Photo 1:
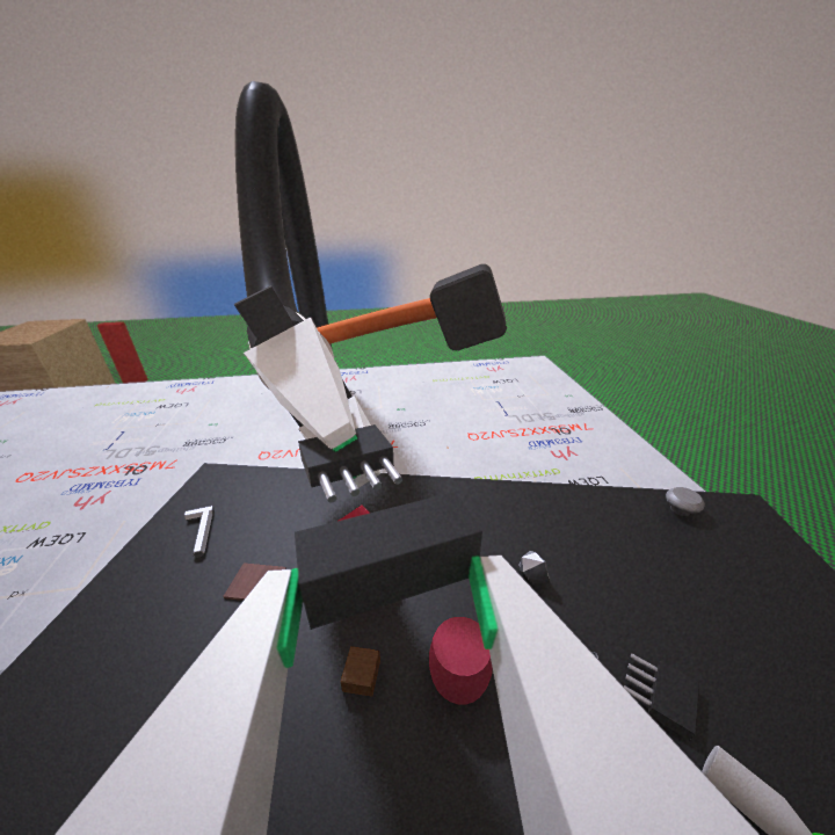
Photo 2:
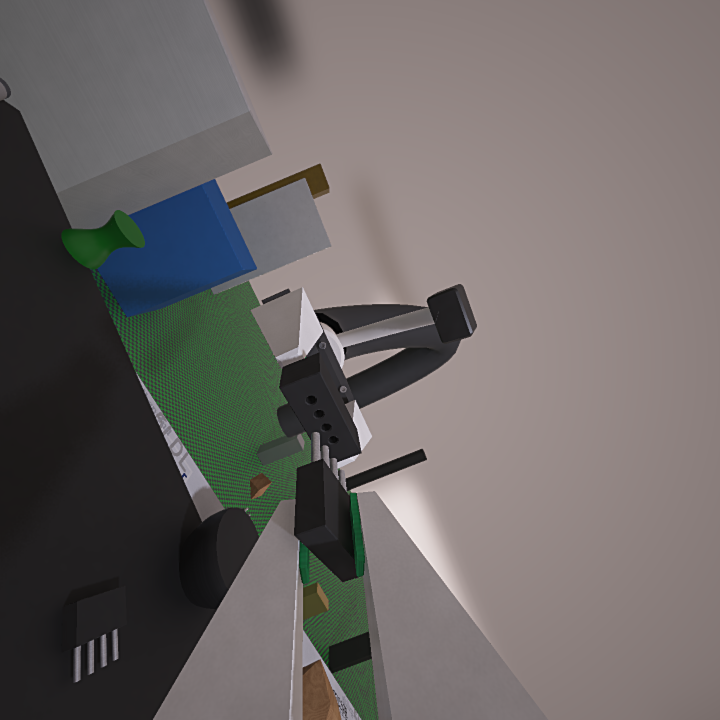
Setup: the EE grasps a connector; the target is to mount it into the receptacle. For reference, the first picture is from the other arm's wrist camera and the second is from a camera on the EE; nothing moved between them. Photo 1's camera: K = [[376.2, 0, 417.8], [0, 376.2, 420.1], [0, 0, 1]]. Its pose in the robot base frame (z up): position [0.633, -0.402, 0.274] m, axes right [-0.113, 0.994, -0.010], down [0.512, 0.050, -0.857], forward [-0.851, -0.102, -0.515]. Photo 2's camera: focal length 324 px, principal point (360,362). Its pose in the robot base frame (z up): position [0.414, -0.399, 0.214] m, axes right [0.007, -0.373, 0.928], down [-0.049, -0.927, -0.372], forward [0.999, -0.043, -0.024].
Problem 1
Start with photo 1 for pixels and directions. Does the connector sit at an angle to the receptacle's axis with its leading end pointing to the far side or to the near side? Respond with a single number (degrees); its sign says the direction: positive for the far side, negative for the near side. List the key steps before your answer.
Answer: Leading end at (366,489)
30 mm back along its center line: (343,449)
If it were straight, that would be at (350,445)
The difference has a component of 1.1 px to the far side
At about 2.03 px/mm, that's 1.1 / 2.03 = 0.5 mm
Its rear end leans asin(0.5 / 30) = 1° that way, so its leading end points to the near side
Answer: -1
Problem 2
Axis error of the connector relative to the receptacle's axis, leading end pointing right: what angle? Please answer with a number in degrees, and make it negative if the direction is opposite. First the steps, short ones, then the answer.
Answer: Leading end at (366,489)
30 mm back along its center line: (343,449)
If it were straight, that would be at (350,445)
The difference has a component of 7.8 px left
At about 2.47 px/mm, that's 7.8 / 2.47 = 3.2 mm
Its rear end leans asin(3.2 / 30) = 6° that way, so its leading end points right
Answer: 6
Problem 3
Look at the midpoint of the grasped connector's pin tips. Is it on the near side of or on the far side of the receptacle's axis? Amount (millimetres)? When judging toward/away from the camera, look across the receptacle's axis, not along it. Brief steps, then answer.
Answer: Photo 1: leading end at (366,489), receptacle at (385,530)
Photo 2: leading end at (328,454), receptacle at (322,421)
Let g be the gap along the axis, d the offset away from photo 1's camera, and s the offset to the right in photo 1
s ≈ -1.2 mm
In photo 1 it looks 15.4 mm out along the axis: 0.72 g - 0.69 d = 15.4
In photo 2 it looks 1.8 mm across the axis (right is positive): -0.98 d - 0.18 s = 1.8
Solving: g = 19.8 mm, d = -1.6 mm
Answer: 1.6 mm to the near side
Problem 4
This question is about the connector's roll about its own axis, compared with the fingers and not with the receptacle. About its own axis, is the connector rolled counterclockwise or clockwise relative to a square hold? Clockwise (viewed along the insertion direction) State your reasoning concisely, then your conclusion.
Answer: Across its leading end, its midline runs from (328,500) to (401,479)
Square in the fingers, that would run from (332,511) to (399,468)
So it's rolled about 22° counterclockwise
Answer: counterclockwise
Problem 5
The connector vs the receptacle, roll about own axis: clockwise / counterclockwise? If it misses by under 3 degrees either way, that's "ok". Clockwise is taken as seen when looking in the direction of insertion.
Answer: ok
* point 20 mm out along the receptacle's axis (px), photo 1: (370,490)
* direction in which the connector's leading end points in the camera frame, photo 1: [0.43, 0.40, -0.81]
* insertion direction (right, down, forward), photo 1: [0.34, 0.46, -0.82]
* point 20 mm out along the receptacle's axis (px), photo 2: (323,453)
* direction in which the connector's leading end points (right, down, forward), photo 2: [-0.13, -0.56, 0.82]
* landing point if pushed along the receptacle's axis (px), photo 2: (326,422)
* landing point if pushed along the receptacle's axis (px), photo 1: (380,528)
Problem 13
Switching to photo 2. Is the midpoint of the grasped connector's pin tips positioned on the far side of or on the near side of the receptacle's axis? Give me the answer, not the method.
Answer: far side
